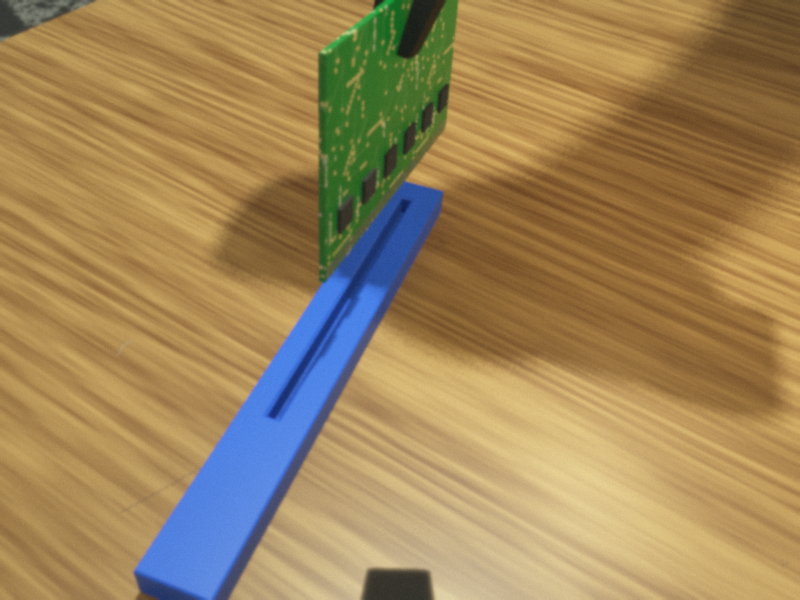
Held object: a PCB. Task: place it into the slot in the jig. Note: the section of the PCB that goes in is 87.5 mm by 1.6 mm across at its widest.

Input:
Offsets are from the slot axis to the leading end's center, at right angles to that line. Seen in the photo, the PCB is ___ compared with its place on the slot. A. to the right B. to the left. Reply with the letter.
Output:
A
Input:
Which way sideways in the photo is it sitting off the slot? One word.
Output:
right
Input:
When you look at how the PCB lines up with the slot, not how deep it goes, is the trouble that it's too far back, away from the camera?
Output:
Yes
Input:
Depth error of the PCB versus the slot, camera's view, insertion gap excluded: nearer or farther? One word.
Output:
farther
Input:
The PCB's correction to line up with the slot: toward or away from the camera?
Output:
Toward
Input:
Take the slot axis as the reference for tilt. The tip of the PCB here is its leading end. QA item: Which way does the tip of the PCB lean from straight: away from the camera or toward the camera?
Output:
The tip leans 6° toward the camera.
